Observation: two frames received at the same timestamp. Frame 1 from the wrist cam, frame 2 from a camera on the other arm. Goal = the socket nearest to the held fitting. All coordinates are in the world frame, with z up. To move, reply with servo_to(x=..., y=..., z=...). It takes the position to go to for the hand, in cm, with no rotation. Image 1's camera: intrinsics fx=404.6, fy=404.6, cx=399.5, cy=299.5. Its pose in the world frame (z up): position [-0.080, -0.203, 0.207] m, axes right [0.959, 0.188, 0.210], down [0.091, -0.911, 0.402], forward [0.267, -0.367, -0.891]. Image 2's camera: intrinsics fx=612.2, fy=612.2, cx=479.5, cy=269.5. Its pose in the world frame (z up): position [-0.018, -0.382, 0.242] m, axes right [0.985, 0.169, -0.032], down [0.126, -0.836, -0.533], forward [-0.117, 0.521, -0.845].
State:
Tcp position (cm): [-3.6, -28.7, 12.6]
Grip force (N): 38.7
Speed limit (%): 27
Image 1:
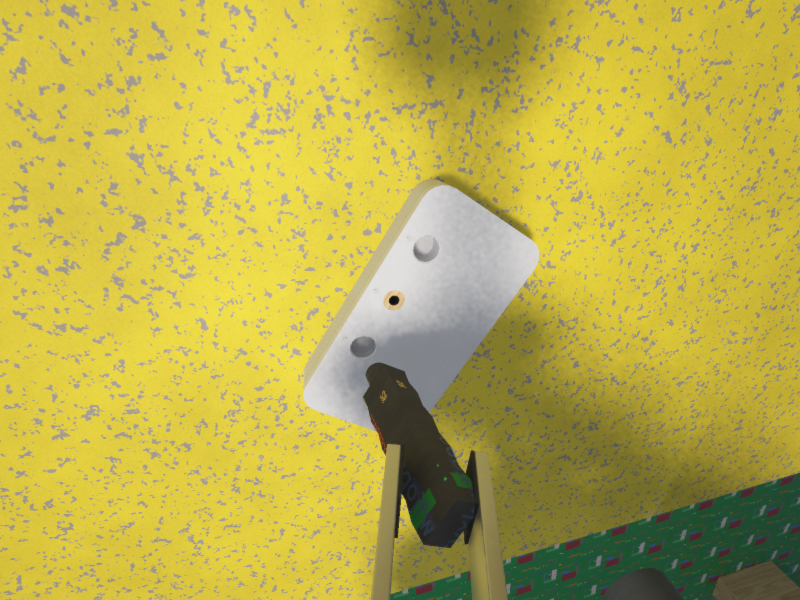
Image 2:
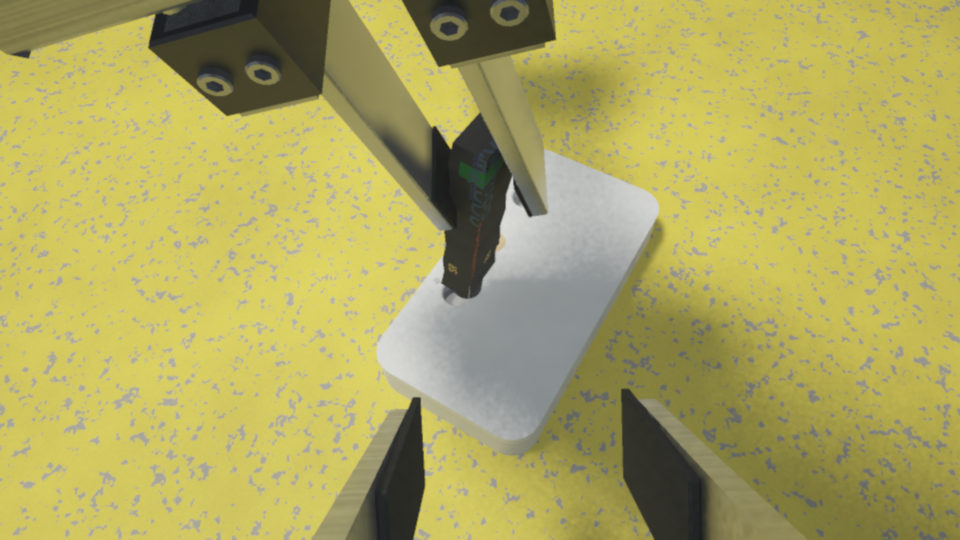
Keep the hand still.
servo_to(x=-3.6, y=-28.7, z=12.6)
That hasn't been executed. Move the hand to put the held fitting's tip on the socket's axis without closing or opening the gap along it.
servo_to(x=-4.0, y=-28.3, z=12.6)
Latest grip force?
38.7 N
